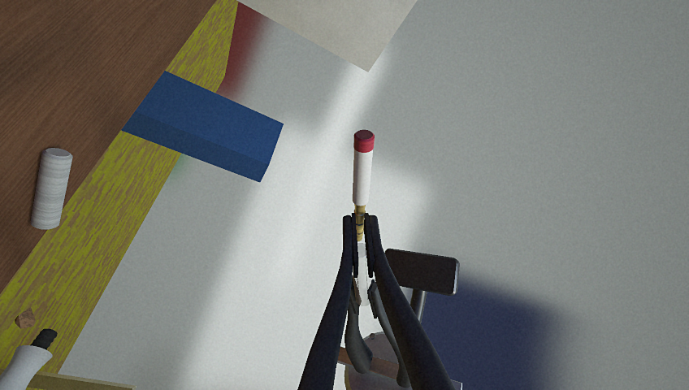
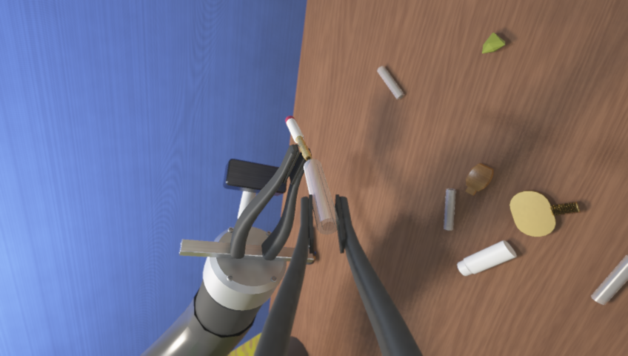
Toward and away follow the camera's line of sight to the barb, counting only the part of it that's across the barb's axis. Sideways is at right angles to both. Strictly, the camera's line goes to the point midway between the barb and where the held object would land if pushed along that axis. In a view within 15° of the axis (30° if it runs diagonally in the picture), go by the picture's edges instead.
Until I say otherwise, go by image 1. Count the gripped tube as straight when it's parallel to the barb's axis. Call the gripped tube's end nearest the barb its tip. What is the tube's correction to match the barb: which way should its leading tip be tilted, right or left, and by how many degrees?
Right, 5 degrees
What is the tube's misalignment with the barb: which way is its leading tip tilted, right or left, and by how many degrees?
Left, 5 degrees
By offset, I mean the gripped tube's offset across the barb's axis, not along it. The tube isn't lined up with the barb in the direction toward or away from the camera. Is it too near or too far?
Too far
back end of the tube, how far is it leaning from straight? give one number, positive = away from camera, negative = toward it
-3°
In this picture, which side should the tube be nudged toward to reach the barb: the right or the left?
It should be nudged toward the left.
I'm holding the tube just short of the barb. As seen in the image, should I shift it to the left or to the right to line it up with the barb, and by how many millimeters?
To the left, 1.2 mm
